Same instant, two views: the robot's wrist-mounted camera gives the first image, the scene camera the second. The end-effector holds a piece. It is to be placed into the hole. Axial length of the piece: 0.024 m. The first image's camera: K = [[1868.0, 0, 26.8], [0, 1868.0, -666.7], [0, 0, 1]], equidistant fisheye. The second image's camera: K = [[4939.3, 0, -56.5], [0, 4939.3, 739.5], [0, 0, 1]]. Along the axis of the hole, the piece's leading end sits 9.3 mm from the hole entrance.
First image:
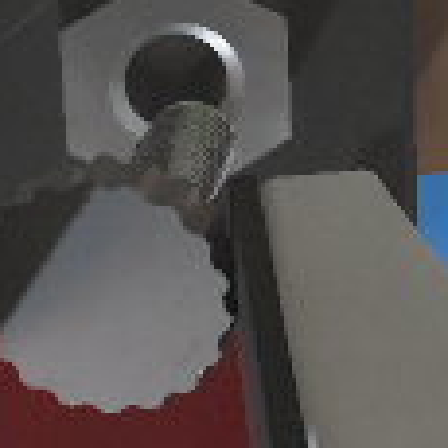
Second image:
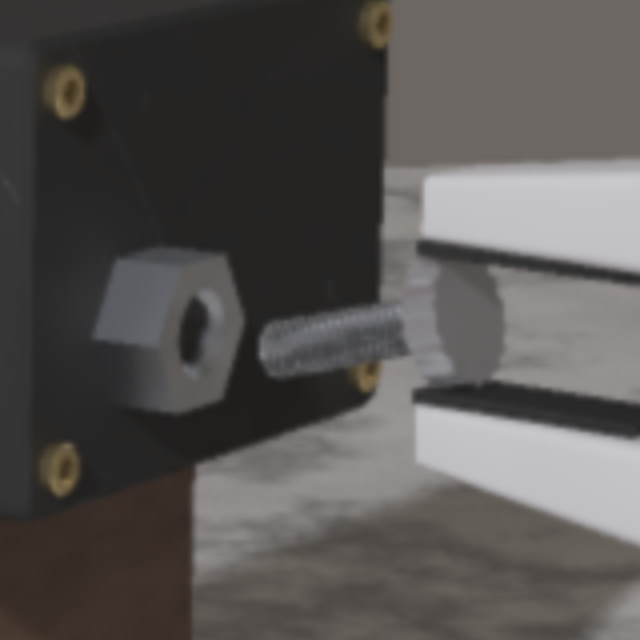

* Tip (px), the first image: [193, 140]
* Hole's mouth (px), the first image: [176, 86]
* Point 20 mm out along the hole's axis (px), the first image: [191, 192]
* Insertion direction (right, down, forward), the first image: [0.03, 0.07, 1.00]
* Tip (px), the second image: [274, 350]
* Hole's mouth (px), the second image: [201, 333]
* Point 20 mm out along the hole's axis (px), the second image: [367, 355]
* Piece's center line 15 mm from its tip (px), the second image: [396, 329]
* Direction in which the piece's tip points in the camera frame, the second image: [-0.80, 0.10, 0.60]
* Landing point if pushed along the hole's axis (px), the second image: [197, 340]
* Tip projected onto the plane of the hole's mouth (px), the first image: [186, 95]
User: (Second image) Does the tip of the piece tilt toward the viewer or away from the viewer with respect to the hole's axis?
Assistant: Away
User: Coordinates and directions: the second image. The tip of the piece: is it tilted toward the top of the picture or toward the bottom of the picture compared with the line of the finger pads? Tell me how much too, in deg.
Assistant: 15° down
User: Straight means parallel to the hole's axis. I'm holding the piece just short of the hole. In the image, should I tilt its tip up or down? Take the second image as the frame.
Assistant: Up
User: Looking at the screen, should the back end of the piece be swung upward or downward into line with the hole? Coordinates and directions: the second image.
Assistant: downward
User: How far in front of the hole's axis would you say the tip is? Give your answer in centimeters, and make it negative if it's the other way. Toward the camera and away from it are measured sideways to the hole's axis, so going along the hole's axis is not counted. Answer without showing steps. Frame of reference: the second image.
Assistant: 0.05
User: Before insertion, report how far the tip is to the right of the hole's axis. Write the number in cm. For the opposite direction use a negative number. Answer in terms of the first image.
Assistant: 0.06
